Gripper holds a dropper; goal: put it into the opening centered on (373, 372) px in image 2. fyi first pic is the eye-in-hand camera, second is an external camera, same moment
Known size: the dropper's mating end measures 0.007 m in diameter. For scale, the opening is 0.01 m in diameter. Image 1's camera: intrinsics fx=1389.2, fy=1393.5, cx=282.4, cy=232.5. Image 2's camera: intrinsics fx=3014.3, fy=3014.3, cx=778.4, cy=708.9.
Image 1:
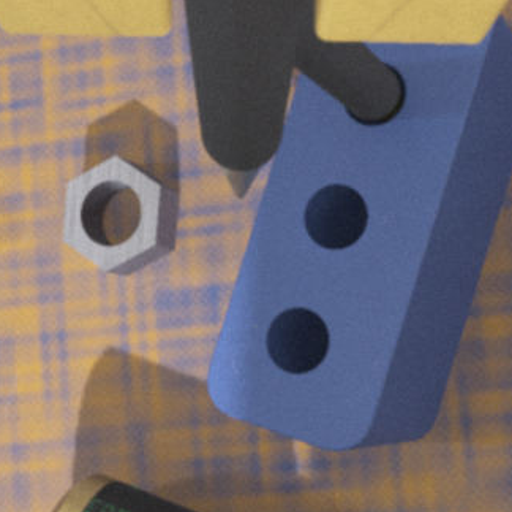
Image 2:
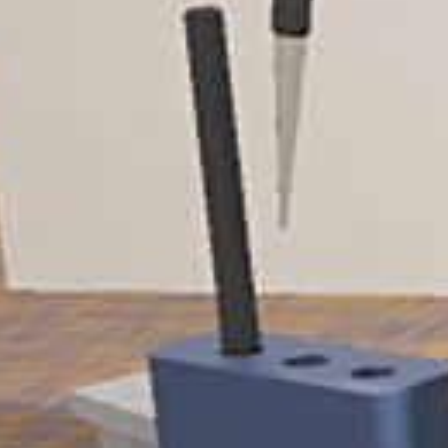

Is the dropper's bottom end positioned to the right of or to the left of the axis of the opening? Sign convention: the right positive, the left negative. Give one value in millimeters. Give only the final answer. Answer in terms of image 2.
-15.5
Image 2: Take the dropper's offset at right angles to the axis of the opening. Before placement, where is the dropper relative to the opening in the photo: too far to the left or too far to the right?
It's too far to the left.
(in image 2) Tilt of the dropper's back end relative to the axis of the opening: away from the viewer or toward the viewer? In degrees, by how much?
18° away
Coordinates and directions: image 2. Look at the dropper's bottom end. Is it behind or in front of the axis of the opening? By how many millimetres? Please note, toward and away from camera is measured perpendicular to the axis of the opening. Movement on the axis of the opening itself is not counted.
9.3 mm behind
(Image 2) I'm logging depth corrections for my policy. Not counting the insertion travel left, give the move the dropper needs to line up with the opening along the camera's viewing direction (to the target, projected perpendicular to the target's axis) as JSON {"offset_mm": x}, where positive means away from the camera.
{"offset_mm": -9.3}
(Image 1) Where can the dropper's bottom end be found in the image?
(240,193)
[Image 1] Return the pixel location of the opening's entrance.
(297,340)
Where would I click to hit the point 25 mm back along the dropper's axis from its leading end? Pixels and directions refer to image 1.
(241,159)
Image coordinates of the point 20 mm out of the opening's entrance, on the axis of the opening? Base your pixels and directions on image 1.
(255,334)
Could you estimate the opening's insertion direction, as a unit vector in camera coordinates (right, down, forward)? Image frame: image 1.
[0.30, 0.11, 0.95]
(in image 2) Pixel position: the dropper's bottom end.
(282,229)
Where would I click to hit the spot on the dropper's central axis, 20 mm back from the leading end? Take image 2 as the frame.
(286,132)
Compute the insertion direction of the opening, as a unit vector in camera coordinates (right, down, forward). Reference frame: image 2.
[0.05, 0.93, 0.37]
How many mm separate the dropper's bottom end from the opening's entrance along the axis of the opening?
29.6 mm
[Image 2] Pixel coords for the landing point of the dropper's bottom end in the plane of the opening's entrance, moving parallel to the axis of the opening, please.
(297,367)
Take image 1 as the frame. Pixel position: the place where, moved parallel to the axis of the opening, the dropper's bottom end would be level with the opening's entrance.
(304,220)
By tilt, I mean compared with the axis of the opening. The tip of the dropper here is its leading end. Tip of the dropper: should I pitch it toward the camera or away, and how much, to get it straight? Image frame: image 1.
Toward, 18°
